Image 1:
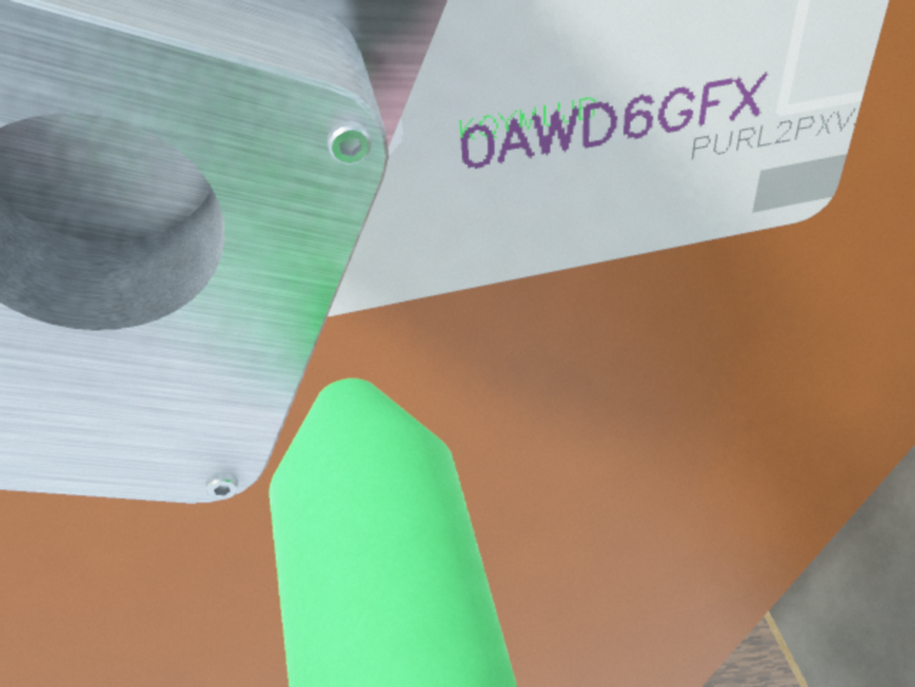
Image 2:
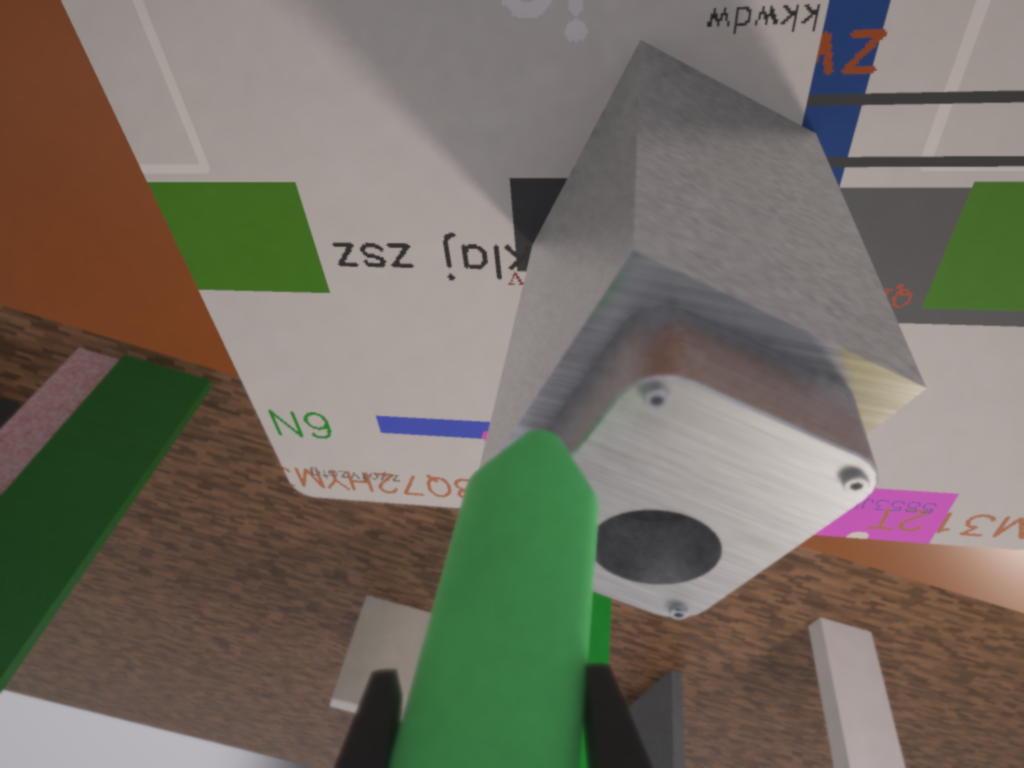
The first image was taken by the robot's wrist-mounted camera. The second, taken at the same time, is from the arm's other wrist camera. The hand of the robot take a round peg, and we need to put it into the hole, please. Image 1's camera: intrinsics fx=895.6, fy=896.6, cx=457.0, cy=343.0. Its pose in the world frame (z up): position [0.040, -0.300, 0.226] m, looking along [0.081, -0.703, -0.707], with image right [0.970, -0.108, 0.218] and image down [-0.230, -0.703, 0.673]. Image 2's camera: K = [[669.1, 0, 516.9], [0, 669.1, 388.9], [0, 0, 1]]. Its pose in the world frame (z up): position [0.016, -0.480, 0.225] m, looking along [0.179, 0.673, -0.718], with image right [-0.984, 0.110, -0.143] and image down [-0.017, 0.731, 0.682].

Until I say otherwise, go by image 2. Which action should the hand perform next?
Tilt the round peg's tail end 3 deg away from the camera, pivoting on its tip. Move the round peg 23.6 mm right and 32.1 mm away from the camera. Then slide it straight in.
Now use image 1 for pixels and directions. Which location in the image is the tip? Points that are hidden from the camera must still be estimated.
[347, 400]
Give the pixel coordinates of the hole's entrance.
[89, 232]
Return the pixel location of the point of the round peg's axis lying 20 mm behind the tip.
[371, 524]
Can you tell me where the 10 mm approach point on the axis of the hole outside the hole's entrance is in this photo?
[82, 291]
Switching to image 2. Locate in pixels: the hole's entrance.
[654, 549]
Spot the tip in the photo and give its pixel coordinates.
[541, 446]
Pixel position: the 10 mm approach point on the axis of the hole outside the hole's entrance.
[654, 591]
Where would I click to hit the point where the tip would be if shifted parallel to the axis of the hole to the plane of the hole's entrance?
[542, 440]
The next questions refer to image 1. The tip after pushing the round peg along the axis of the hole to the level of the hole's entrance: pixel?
[346, 392]
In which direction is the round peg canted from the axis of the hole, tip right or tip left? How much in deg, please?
1 deg left
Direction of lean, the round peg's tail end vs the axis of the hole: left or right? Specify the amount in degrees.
1 deg right
